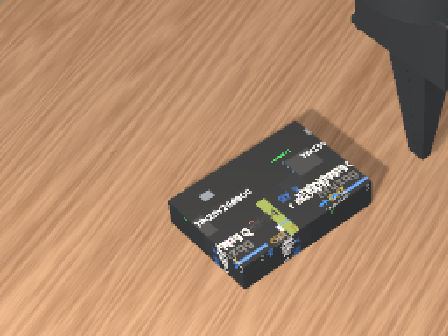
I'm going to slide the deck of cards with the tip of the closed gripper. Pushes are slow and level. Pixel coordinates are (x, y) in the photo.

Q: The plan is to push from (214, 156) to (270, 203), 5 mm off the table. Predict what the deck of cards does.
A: It slides along with almost no turn.
